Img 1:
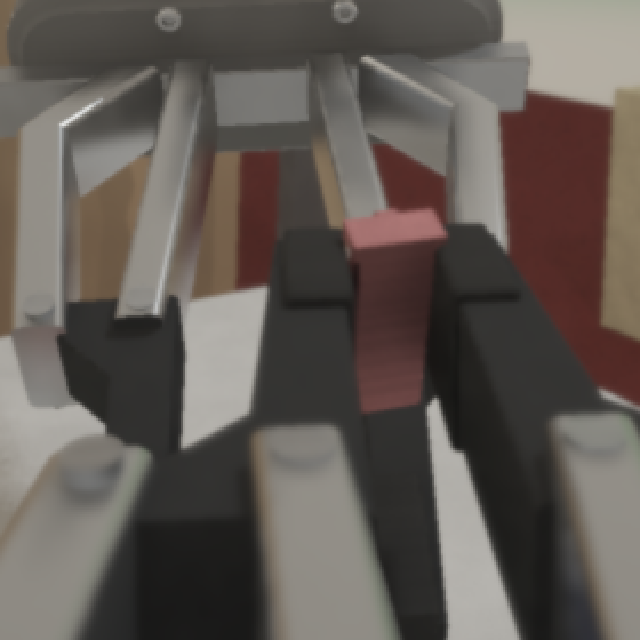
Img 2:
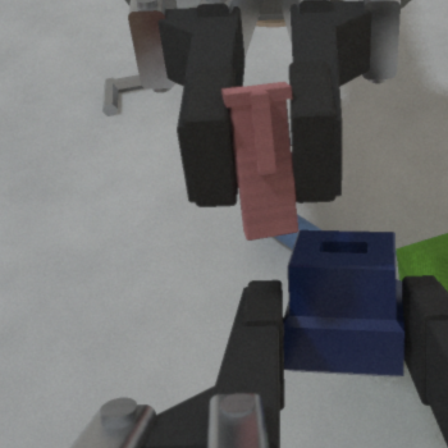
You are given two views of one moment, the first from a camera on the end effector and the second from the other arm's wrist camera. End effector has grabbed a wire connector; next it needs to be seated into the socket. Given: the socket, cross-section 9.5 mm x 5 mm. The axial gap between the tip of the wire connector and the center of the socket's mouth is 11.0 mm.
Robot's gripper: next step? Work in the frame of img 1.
Swing the wire connector's back end 2.4° to the left, pivoting on its tip. Twist it 20.7° clockwise, as seen from its back end. Move the wire connector 12.9 mm to the left and 15.8 mm toward the viewer. Then slide it straight in.
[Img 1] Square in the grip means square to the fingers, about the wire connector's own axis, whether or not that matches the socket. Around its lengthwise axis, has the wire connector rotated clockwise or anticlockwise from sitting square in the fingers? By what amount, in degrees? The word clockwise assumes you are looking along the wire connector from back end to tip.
11.8° anticlockwise
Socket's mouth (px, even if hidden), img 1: [267, 577]
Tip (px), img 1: [379, 397]
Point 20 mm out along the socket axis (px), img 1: [263, 447]
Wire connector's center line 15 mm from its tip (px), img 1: [388, 300]
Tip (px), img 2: [270, 232]
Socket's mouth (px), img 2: [343, 247]
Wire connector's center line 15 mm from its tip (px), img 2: [262, 148]
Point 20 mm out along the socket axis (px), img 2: [341, 152]
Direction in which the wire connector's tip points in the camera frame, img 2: [0.08, 0.96, 0.28]
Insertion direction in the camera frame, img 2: [0.04, 0.96, 0.29]
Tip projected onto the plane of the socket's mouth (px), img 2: [274, 288]
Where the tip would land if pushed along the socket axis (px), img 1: [377, 462]
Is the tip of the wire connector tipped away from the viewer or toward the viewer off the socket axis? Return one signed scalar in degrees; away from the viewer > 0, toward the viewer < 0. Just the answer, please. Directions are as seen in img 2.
-0.3
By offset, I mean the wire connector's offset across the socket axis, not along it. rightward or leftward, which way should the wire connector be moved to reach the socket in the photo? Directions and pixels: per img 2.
rightward
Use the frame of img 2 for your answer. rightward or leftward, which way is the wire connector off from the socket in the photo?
leftward
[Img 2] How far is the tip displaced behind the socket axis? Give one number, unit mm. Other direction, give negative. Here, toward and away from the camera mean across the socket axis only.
-15.4
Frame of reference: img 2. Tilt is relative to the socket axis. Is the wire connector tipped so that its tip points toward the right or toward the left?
Its tip points toward the right.
